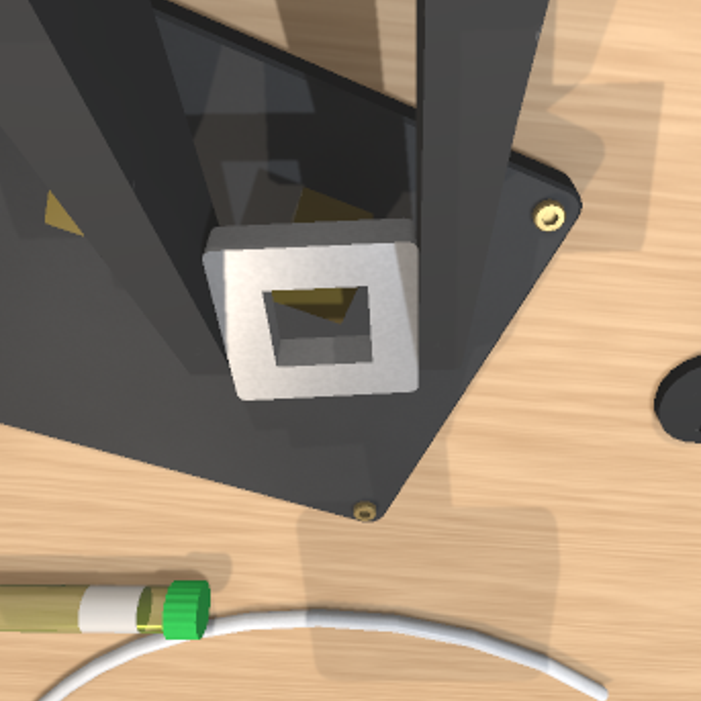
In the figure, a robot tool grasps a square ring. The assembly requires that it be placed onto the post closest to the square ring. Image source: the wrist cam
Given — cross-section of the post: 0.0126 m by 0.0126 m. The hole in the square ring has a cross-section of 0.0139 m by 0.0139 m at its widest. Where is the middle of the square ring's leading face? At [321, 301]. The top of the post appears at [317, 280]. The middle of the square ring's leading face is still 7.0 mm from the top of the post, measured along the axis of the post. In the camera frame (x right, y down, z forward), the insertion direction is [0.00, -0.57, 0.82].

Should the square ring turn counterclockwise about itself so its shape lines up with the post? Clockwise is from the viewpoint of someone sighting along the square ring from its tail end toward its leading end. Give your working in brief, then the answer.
Across its leading end, its midline runs from [227, 306] to [415, 296]
Matched to the post, that would run from [229, 273] to [406, 326]
So it's rolled about 25° counterclockwise
Answer: No
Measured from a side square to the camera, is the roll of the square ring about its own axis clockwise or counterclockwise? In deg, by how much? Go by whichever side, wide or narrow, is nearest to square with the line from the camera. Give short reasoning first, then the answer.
Across its leading end, its midline runs from [227, 306] to [415, 296]
Square to the camera, that would run from [226, 295] to [414, 307]
So it's rolled about 8° counterclockwise
Answer: Counterclockwise, 8°
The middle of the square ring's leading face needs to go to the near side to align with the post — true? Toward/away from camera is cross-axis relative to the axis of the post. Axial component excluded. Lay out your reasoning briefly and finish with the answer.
Leading end at [321, 301], post at [317, 280]
Gap along the axis ≈ 7.0 mm
Pushed straight on, it lands at [326, 276]
Its miss has a component of 6.2 px to the near side
Scale that way ≈ 5.49 px/mm
Offset = 6.2 / 5.49 = 1.1 mm
Answer: No
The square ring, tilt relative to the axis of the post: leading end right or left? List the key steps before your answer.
Leading end at [321, 301]
10 mm back along its center line: [318, 348]
If it were straight, that would be at [314, 343]
The difference has a component of 4.9 px right
At about 7.57 px/mm, that's 4.9 / 7.57 = 0.6 mm
Its tail end leans asin(0.6 / 10) = 3° that way, so its leading end points left
Answer: Left
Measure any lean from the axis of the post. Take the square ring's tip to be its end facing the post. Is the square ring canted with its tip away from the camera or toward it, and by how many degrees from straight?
Tip toward the camera, 4°
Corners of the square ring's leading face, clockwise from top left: [208, 225], [414, 216], [415, 363], [244, 372]
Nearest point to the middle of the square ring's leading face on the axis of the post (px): [312, 306]
